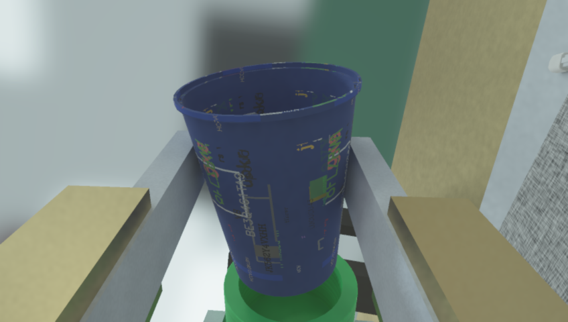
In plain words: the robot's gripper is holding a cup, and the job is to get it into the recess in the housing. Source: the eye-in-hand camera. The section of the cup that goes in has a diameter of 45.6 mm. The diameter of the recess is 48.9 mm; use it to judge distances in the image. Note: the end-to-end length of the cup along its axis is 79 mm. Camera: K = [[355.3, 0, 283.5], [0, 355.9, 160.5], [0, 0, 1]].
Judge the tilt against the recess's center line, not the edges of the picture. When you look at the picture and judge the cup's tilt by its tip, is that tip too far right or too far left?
The tip is too far right.
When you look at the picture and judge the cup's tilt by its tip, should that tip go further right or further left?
The tip should go further left.
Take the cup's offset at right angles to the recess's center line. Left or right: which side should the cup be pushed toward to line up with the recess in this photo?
right
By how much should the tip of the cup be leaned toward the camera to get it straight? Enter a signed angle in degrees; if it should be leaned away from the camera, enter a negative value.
2°
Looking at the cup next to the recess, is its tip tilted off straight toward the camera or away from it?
Its tip is tilted off away from the camera.
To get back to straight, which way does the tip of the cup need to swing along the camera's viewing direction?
Toward the camera
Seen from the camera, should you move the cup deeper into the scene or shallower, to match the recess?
Deeper
